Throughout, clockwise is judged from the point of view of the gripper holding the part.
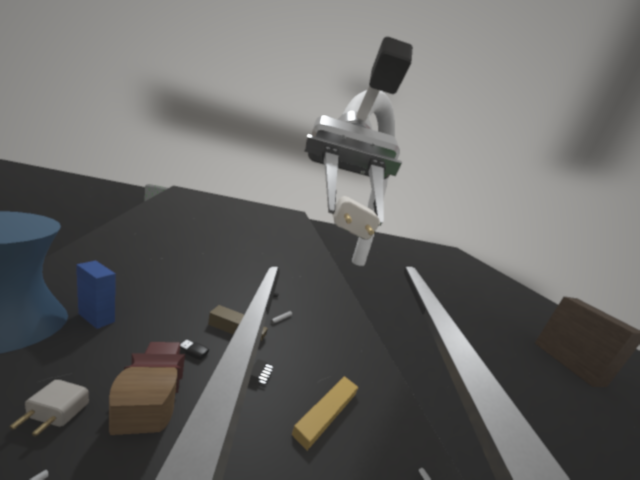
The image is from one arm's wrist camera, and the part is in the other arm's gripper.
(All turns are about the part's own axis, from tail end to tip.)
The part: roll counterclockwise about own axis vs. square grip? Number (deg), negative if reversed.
14

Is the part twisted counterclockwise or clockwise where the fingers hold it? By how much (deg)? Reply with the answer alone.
counterclockwise, 14 degrees

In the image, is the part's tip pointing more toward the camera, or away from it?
toward
